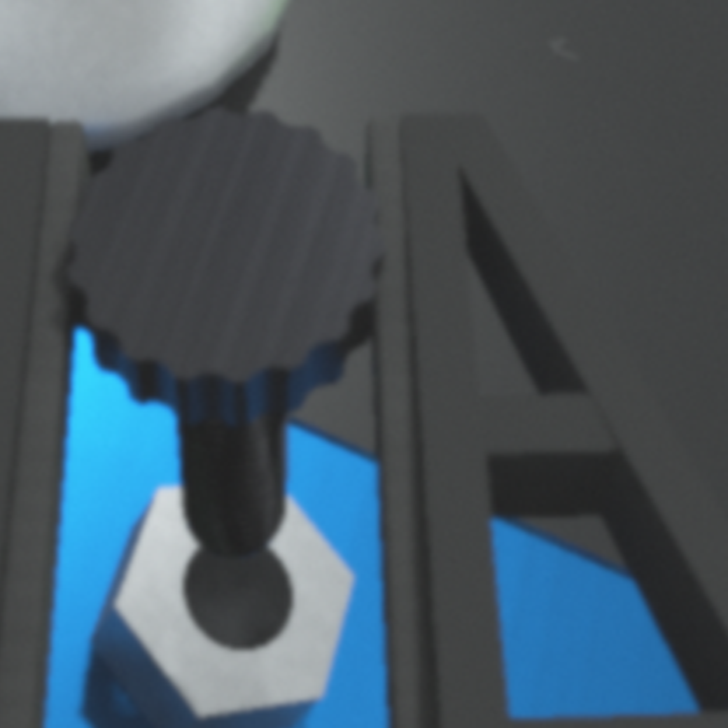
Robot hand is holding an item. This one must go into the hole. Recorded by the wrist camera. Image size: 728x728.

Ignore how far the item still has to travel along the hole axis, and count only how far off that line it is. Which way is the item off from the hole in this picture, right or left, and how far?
Left, 3.2 mm
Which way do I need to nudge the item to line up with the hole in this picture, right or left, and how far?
Right, 3.2 mm
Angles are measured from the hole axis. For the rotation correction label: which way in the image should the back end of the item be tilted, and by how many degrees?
Right, 20°
